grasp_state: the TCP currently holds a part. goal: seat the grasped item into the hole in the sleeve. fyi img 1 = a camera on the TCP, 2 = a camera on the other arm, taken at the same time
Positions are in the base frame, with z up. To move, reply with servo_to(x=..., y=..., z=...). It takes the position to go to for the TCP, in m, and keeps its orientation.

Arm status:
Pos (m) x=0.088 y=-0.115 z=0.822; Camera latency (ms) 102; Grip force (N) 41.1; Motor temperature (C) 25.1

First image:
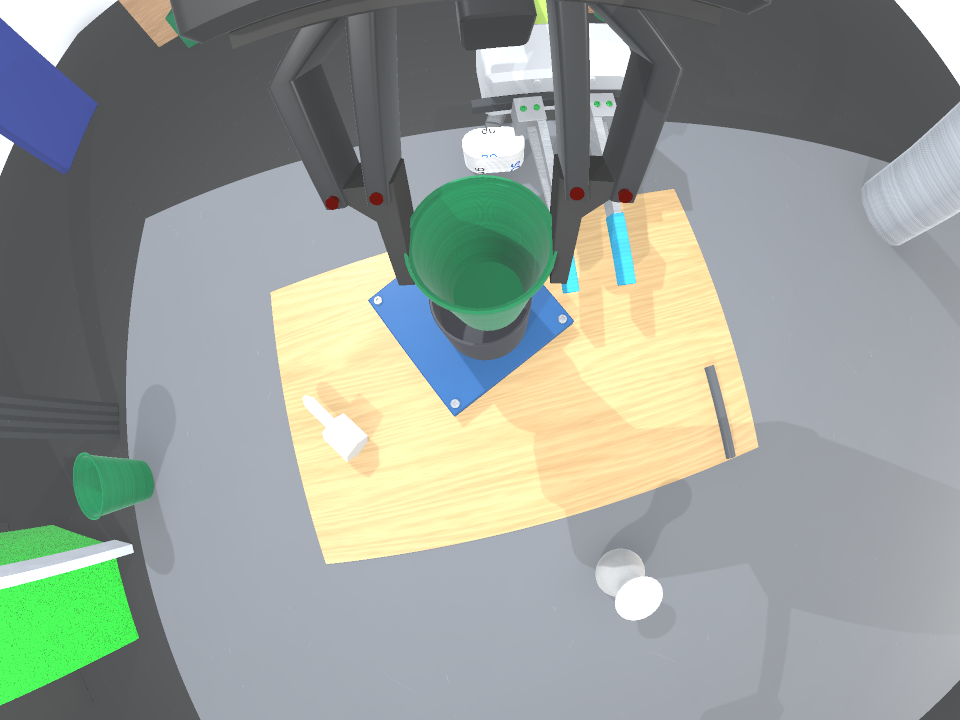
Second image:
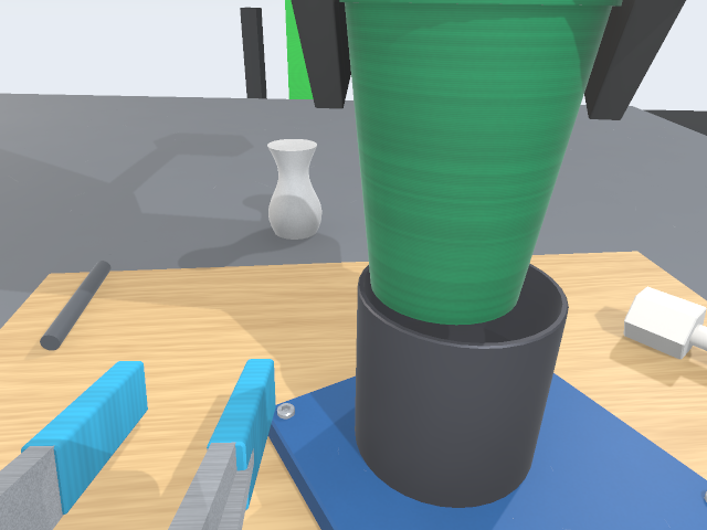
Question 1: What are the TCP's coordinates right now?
x=0.088 y=-0.115 z=0.822

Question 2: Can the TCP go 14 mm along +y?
servo_to(x=0.088, y=-0.101, z=0.822)
